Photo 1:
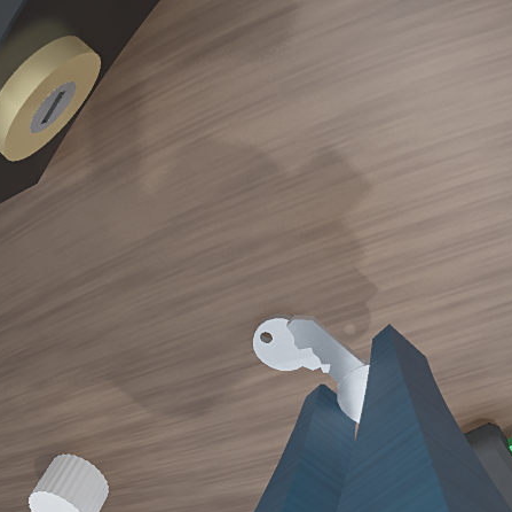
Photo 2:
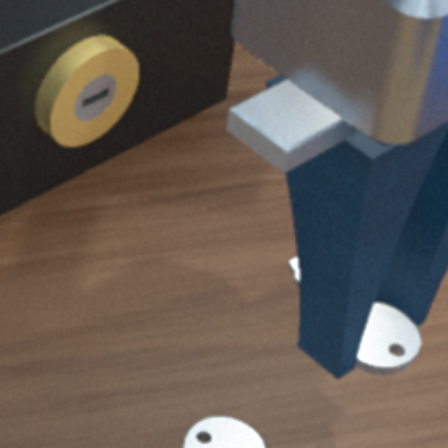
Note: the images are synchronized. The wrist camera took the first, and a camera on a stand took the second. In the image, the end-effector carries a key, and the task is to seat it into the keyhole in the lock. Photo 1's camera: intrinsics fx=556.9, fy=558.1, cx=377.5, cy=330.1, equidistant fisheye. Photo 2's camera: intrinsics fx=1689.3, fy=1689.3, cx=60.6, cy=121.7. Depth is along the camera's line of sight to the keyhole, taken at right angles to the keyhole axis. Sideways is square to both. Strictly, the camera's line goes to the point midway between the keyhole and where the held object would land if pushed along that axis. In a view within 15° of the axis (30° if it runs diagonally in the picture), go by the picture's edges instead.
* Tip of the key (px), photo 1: [290, 320]
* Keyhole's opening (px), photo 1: [53, 107]
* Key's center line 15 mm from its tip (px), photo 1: [338, 361]
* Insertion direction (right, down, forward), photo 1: [-0.71, -0.63, -0.33]
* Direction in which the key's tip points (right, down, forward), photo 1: [-0.69, -0.62, -0.37]
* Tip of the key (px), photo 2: [292, 262]
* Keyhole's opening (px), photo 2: [95, 97]
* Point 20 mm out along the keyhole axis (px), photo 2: [146, 139]
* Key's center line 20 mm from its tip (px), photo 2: [352, 316]
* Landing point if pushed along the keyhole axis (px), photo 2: [92, 99]
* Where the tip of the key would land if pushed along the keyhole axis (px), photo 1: [51, 110]
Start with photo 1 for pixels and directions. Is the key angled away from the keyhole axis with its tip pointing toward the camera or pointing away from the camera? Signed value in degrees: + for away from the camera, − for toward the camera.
-3
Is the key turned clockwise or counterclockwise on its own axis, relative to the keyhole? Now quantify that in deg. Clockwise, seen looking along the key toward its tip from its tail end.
1° clockwise
